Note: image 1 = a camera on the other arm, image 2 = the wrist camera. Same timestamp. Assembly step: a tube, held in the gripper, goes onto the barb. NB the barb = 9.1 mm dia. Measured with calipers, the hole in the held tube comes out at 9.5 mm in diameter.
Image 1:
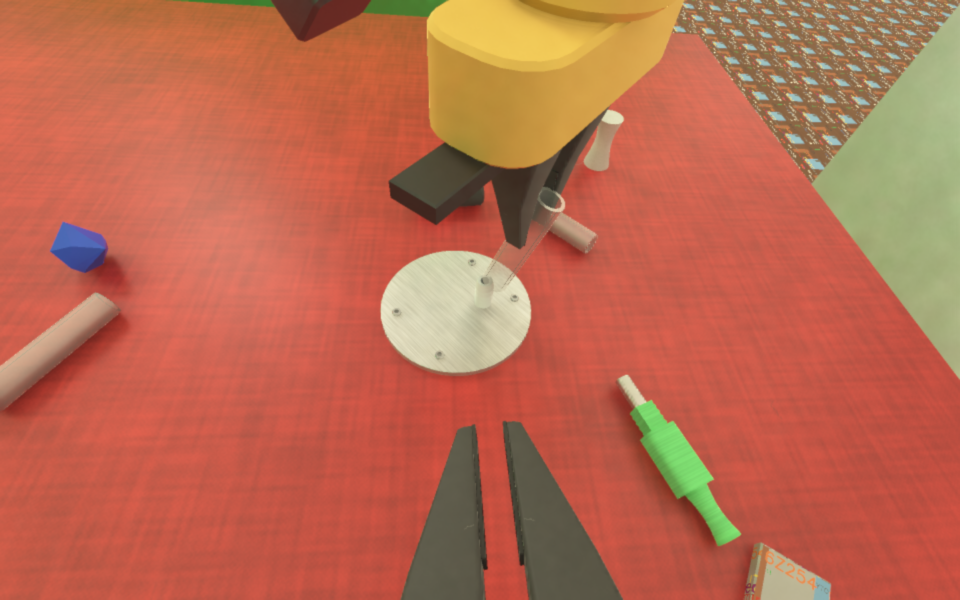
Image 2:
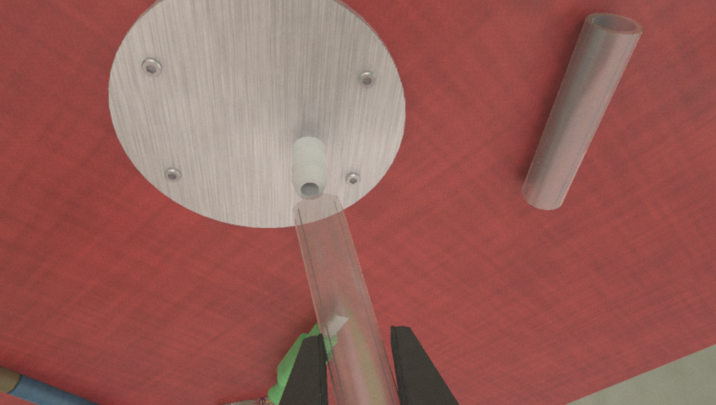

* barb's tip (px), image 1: [485, 280]
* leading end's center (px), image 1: [494, 281]
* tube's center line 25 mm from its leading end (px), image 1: [517, 248]
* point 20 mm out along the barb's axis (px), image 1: [488, 251]
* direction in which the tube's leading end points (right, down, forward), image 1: [-0.38, 0.53, 0.76]
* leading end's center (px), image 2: [316, 207]
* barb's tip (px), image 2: [309, 189]
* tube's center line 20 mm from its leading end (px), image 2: [335, 278]
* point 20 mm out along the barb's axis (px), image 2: [312, 250]
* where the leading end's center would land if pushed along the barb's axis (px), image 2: [316, 202]
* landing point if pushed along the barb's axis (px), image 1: [494, 284]

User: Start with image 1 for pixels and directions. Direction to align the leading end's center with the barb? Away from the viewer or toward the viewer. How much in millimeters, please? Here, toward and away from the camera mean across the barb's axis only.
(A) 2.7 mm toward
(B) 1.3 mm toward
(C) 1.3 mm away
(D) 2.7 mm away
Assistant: C

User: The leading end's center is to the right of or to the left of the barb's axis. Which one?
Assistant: right

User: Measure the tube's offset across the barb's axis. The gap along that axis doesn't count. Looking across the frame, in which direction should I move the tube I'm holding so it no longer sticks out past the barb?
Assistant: To the left.

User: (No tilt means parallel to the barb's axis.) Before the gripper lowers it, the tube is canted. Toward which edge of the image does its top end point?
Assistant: Right

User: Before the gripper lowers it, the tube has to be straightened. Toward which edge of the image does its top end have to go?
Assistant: Left

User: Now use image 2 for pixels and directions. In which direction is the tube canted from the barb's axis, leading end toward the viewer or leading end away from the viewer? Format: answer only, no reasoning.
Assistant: toward

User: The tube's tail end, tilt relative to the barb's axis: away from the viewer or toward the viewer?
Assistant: away

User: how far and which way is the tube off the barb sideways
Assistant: 1.5 mm right
